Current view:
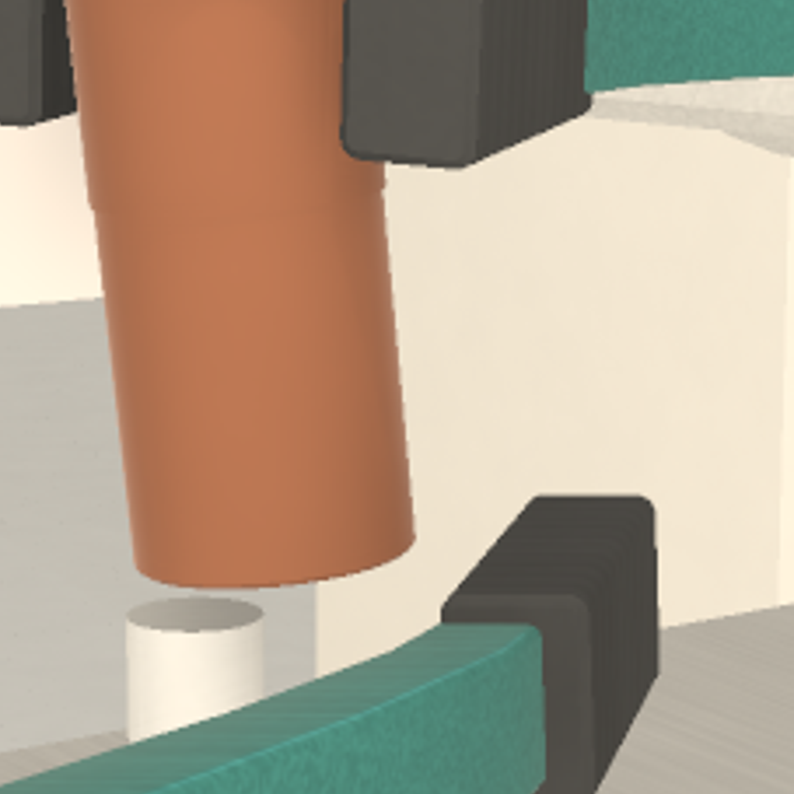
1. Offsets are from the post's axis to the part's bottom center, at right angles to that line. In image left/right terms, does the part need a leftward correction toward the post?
Yes
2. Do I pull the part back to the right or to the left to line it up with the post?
left
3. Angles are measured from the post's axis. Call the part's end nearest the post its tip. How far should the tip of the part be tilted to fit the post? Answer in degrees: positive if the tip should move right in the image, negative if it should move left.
-5.1°
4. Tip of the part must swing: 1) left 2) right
1
